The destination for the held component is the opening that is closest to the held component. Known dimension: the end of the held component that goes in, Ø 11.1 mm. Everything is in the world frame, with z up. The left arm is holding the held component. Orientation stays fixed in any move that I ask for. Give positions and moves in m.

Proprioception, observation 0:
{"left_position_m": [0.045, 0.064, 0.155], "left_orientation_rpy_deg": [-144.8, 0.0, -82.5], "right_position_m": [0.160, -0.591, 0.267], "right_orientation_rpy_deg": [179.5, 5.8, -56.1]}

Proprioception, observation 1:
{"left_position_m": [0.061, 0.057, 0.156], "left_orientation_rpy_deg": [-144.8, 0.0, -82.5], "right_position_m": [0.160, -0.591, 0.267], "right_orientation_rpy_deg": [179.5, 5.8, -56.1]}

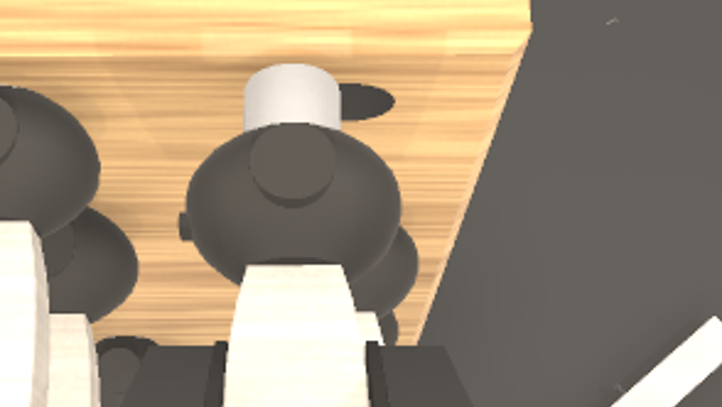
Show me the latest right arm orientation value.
[179.5, 5.8, -56.1]
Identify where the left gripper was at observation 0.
[0.045, 0.064, 0.155]
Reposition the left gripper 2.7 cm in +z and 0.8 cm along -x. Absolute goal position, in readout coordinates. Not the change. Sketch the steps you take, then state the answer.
Now at [0.061, 0.057, 0.156]
Move by [-0.008, 0.000, 0.027]
x: 0.061 - 0.008 = 0.053
y: 0.057 + 0.000 = 0.057
z: 0.156 + 0.027 = 0.183
Answer: [0.053, 0.057, 0.183]
